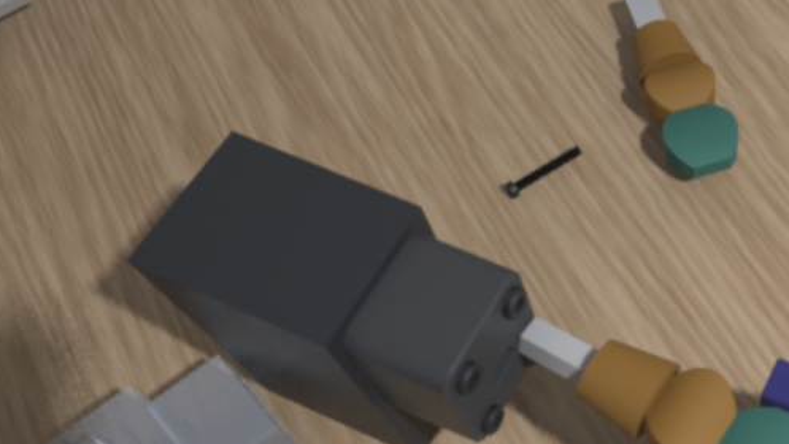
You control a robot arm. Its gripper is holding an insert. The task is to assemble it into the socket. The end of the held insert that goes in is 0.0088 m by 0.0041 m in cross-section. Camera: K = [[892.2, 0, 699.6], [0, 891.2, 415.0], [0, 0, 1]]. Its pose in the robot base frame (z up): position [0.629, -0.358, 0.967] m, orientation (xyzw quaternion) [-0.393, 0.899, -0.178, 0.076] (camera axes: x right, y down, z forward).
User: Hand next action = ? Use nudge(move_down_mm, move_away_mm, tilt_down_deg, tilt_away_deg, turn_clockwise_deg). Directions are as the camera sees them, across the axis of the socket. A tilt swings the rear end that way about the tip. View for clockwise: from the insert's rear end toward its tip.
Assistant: nudge(8.4, -4.0, -6, 0, -4)
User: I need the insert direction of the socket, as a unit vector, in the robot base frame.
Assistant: [0.92, 0.39, 0.00]
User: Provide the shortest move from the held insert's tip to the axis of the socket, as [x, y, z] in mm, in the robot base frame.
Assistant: [-3.6, 8.5, 0.9]
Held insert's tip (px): (528, 331)
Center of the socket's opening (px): (503, 364)
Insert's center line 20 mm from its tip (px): (610, 376)
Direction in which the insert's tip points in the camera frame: [-0.87, -0.48, 0.15]
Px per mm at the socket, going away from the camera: 1.8
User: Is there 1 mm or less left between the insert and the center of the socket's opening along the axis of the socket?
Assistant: Yes
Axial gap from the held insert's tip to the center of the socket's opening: 1 mm
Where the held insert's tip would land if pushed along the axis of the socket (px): (526, 329)
